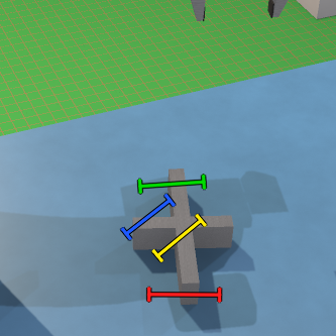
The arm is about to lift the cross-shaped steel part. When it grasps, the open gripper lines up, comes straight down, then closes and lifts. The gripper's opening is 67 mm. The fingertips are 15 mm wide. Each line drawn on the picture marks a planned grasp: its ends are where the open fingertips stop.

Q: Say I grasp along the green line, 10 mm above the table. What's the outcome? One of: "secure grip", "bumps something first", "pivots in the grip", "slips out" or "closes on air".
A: pivots in the grip
